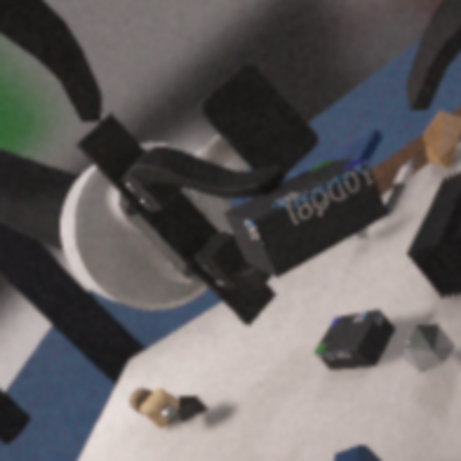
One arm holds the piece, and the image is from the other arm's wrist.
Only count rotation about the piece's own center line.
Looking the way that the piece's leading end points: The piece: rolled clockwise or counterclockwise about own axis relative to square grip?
counterclockwise

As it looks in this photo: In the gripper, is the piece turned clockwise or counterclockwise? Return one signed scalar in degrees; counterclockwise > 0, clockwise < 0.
-17
